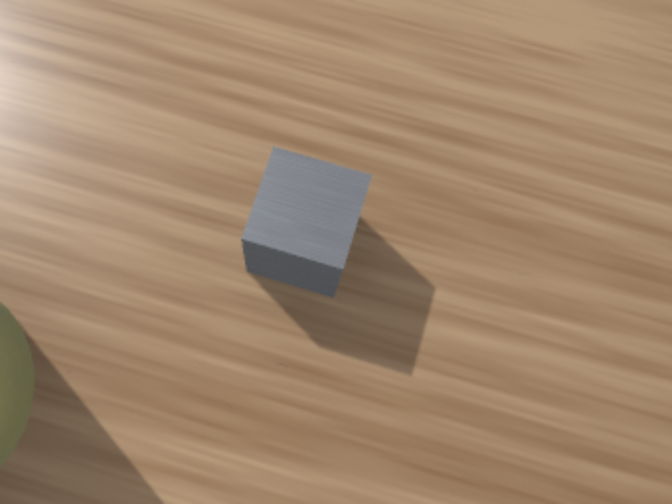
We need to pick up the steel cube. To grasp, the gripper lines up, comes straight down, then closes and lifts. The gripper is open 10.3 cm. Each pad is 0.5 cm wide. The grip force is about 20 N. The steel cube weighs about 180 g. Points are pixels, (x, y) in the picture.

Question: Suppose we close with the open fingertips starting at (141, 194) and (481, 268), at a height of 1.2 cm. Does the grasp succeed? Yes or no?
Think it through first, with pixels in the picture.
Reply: Way in: clear.
The fingers overlap it by 1.6 cm from their tips.
Width at the pads: 2.8 cm
Once gripped, the pads press on it head-on.
Weight: about 180 g
Center of mass: (305, 226), 0.1 cm horizontally from the middle of where it's gripped
The pads can hold that.
Answer: Yes
